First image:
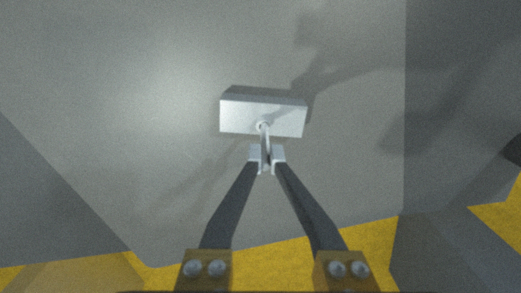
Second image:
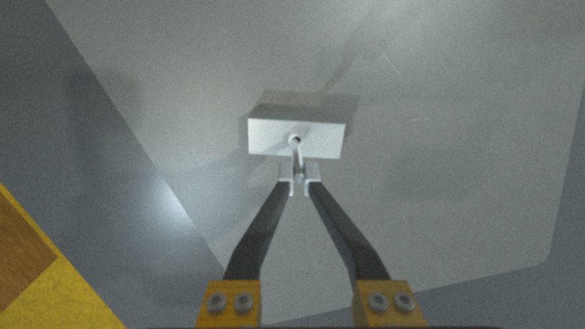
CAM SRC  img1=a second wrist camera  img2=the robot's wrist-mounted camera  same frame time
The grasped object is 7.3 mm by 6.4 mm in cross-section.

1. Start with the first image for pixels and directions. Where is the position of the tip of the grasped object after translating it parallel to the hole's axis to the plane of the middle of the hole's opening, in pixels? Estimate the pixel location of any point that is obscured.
(264, 125)

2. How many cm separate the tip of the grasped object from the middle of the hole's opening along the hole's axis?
0.06 cm

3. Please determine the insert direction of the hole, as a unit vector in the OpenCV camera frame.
[-0.02, -0.49, 0.87]

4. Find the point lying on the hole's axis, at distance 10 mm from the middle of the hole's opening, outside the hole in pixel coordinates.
(263, 131)

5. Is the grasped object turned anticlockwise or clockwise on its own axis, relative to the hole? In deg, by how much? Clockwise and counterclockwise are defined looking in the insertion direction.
Unclear from this view: probably between 33.0° clockwise and 4.0° clockwise. I'd look again from closer, or from another side.

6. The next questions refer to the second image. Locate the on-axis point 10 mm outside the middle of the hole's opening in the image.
(296, 145)

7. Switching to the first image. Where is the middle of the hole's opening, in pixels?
(262, 127)

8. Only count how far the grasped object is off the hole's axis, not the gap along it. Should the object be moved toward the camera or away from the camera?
away from the camera

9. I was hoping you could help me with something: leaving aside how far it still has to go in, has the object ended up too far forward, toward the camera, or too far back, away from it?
forward

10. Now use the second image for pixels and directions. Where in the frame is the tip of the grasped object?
(294, 142)

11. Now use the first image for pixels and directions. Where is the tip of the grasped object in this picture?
(264, 125)

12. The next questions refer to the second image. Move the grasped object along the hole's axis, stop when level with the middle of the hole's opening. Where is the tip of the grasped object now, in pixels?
(294, 142)

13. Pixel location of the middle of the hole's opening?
(296, 140)

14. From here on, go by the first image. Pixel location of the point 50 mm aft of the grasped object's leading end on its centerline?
(265, 156)

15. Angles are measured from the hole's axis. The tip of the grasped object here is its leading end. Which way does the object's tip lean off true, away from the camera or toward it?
Toward

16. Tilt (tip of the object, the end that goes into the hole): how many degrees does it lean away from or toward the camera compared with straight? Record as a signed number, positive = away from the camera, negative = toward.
-2.5°
